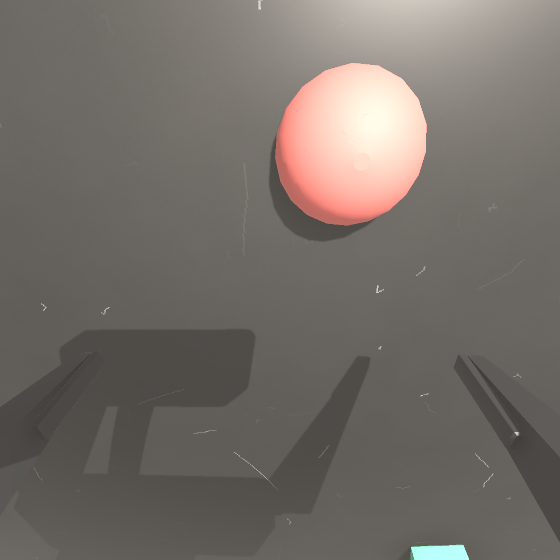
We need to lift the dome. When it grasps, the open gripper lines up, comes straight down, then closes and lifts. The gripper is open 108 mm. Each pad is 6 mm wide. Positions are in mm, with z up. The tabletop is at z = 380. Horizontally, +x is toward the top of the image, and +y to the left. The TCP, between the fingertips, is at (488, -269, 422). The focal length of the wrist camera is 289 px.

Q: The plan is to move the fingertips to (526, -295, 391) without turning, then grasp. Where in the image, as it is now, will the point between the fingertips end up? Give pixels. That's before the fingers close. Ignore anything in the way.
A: (356, 209)

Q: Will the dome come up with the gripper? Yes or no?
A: No
